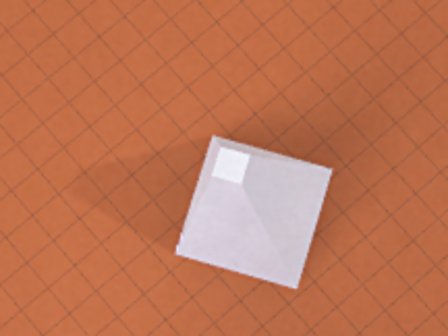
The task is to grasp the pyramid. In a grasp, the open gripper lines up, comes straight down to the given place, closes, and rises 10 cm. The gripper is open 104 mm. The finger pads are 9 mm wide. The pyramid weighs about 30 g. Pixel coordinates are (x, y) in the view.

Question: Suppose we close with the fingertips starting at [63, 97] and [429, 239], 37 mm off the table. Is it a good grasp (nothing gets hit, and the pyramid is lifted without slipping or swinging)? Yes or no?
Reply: Yes
